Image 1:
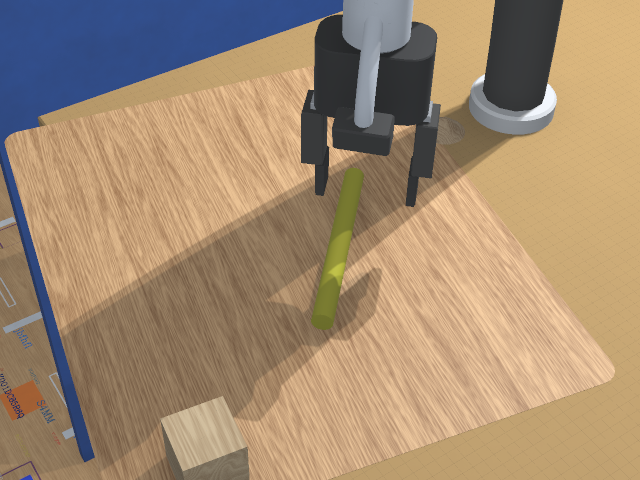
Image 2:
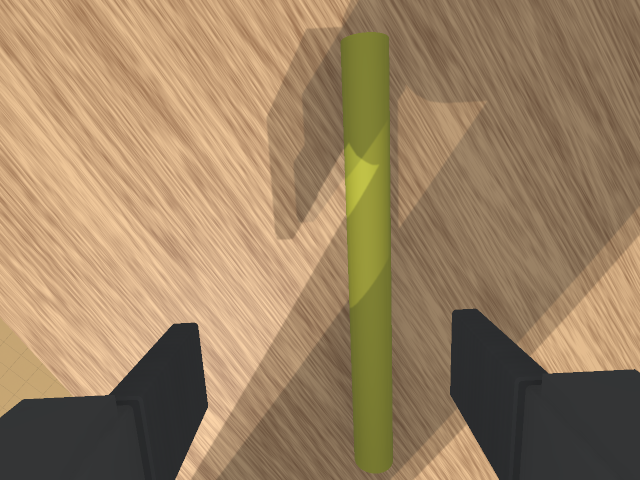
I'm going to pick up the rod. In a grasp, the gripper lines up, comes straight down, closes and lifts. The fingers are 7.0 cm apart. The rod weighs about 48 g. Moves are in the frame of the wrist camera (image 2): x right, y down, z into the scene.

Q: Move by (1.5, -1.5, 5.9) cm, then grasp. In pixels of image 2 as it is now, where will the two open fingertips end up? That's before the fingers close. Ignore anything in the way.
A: (279, 287) and (436, 279)

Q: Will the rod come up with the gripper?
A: Yes.

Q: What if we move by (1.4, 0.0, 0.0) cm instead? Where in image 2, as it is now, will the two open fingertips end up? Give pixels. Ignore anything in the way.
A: (251, 366) and (498, 353)

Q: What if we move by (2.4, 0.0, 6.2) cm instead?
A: (299, 318) and (453, 311)

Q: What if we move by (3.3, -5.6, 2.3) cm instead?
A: (319, 182) and (520, 172)
